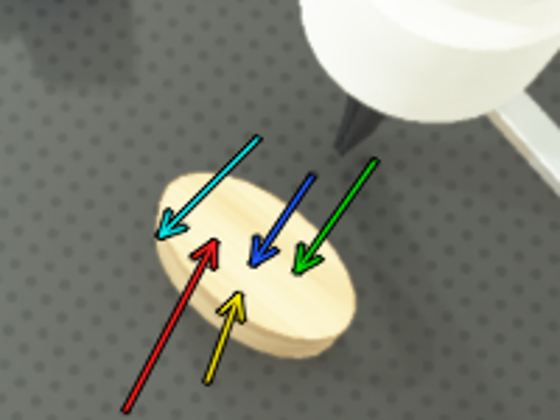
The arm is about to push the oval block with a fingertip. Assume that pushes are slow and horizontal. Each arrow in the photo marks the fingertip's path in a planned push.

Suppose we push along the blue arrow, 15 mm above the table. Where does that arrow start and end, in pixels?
From (311, 176) to (253, 262)

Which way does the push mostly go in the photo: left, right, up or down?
down

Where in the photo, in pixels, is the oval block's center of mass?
(250, 267)

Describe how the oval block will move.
It slides along with almost no turn.
